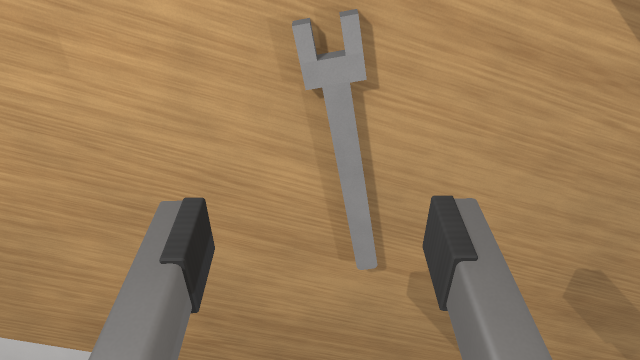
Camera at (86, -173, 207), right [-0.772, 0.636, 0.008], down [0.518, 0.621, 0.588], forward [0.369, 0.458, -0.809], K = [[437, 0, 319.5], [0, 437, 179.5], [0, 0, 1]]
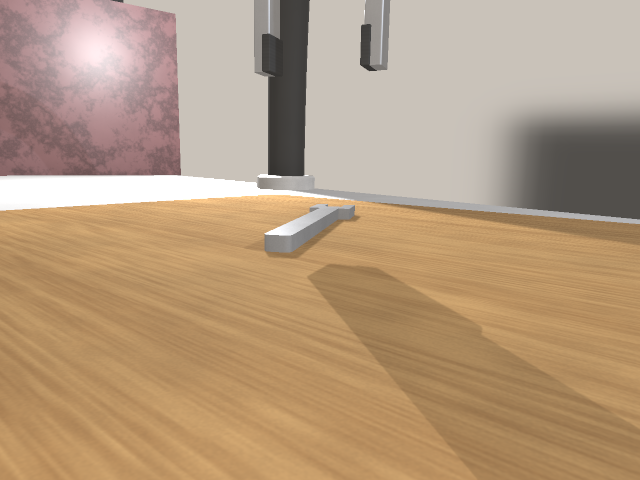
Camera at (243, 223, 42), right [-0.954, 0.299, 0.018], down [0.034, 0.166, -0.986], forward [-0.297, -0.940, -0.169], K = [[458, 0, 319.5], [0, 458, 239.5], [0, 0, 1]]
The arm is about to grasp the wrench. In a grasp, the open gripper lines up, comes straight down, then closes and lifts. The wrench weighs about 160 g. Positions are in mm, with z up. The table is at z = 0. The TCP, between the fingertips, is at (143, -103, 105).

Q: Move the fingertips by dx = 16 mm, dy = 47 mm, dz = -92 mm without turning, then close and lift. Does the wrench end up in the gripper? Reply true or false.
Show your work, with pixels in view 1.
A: Open fingertips: (288, 174) and (411, 173)
Their height above the table: 13 mm
Way in: clear.
Between the pads: nothing. They close 5 mm short of it.
Answer: false

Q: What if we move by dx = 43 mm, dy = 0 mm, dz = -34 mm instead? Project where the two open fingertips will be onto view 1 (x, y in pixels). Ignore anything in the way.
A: (155, 219) and (318, 217)

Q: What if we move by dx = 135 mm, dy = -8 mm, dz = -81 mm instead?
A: (65, 234) and (184, 233)

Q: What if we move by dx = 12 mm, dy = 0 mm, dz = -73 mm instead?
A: (224, 129) and (371, 128)

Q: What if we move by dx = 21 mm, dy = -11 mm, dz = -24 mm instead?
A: (161, 191) and (346, 189)
